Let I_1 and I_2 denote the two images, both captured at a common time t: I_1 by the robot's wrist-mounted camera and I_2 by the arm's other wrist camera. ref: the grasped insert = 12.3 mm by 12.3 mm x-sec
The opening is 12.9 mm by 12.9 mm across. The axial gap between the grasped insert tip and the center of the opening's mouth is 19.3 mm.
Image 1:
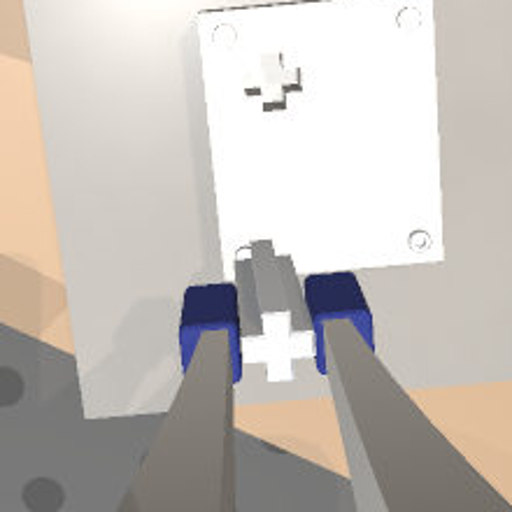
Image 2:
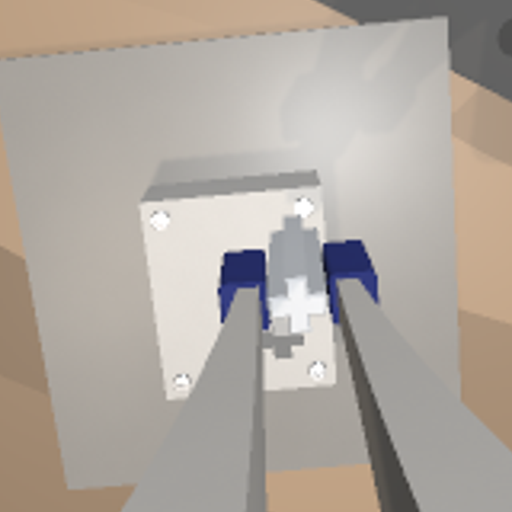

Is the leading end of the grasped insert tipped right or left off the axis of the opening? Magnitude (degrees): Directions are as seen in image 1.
left, 1°

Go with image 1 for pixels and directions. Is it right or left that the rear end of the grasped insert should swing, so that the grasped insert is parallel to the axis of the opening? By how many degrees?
left, 1°

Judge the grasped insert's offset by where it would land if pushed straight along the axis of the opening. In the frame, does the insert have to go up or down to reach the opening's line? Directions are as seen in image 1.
It has to go up in the frame.

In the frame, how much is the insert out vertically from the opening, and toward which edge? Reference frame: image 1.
37.5 mm, toward the bottom edge

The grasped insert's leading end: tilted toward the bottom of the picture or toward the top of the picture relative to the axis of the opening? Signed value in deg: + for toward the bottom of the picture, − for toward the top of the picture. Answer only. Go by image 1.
0

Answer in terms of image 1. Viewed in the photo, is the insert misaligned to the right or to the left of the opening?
Left

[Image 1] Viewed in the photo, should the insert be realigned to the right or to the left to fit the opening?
Right

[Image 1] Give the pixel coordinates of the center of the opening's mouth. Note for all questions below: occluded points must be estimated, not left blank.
[272, 82]

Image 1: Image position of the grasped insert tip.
[262, 266]

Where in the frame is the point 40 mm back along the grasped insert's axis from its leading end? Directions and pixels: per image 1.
[276, 331]

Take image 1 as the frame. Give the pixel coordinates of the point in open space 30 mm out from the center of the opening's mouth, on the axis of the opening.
[279, 98]

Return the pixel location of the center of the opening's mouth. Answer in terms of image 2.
[281, 338]

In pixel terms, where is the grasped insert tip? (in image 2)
[294, 237]

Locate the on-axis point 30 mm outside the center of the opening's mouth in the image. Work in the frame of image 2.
[284, 386]

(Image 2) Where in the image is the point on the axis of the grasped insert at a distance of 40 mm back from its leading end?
[297, 293]

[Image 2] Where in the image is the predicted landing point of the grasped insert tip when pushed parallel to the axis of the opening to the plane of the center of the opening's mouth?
[291, 217]

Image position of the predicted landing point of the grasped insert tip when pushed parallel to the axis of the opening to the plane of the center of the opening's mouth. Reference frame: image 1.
[260, 242]
